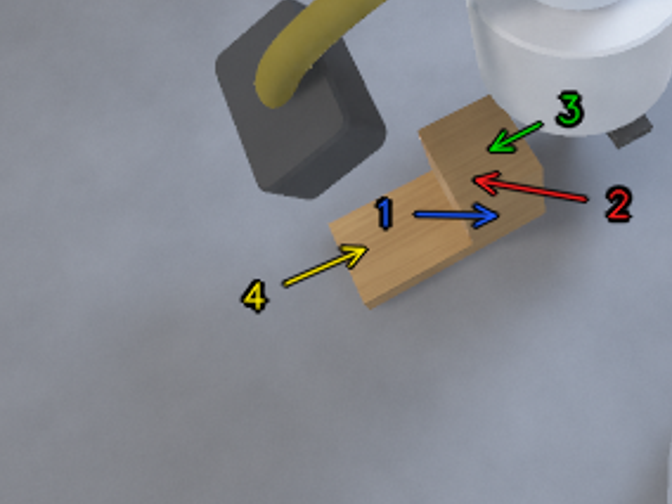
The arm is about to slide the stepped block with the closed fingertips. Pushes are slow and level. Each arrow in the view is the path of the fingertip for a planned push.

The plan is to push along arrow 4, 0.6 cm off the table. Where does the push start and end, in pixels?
From (285, 283) to (363, 249)

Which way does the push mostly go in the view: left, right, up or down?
right

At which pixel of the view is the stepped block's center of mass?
(465, 188)

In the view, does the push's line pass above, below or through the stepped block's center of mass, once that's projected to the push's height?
Through it

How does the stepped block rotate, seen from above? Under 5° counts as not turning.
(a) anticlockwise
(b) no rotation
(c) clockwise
b
